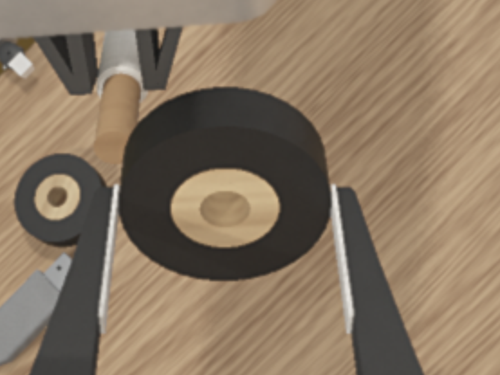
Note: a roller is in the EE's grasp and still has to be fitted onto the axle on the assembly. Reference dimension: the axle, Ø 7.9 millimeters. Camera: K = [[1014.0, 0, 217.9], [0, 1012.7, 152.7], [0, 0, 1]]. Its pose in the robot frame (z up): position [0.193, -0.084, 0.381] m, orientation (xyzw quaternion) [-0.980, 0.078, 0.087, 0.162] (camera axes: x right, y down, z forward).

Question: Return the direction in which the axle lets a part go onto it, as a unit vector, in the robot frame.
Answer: [0.00, 0.84, -0.54]
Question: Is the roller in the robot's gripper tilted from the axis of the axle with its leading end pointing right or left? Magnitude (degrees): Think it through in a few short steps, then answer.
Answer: Leading end at (224, 165)
10 mm back along its center line: (225, 203)
If it were straight, that would be at (224, 201)
The difference has a component of 0.6 px right
At about 5.77 px/mm, that's 0.6 / 5.77 = 0.1 mm
Its rear end leans asin(0.1 / 10) = 1° that way, so its leading end points left
Answer: left, 1°
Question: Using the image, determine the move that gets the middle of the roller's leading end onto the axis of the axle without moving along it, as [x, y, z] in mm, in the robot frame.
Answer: [-21.0, 0.9, 1.5]
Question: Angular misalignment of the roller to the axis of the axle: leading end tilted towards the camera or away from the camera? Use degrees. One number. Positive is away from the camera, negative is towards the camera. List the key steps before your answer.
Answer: If it were straight, the roller would be seen about 39° from end-on
It's seen about 41° from end-on
Its rear end leans 41 - 39 = 2° away from the camera, so its leading end points towards the camera
Answer: -2
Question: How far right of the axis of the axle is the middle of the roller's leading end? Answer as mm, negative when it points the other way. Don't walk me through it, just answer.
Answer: 20.5
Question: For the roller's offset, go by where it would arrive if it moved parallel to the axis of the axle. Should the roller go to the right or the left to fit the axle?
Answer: It should go to the left.
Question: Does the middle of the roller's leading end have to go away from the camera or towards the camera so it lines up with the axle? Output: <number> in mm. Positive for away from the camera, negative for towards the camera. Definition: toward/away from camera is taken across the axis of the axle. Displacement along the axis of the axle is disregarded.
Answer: 4.8
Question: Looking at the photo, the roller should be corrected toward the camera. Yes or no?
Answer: No
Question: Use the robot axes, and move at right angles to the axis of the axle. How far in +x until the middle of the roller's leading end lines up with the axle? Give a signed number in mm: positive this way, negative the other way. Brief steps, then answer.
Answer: Move right ≈ -20.5 mm, along [0.95, -0.17, -0.26]
Move away from the camera ≈ 4.8 mm, along [-0.31, -0.51, -0.80]
x: -20.5 × 0.95 + 4.8 × -0.31 = -21.0 mm
Answer: -21.0
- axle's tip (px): (114, 147)
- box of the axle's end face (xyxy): [93, 131, 135, 164]
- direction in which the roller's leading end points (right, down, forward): [-0.01, -0.65, 0.76]
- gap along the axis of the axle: 9.1 mm
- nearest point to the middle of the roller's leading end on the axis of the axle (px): (110, 178)
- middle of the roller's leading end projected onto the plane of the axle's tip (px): (224, 134)
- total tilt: 2°
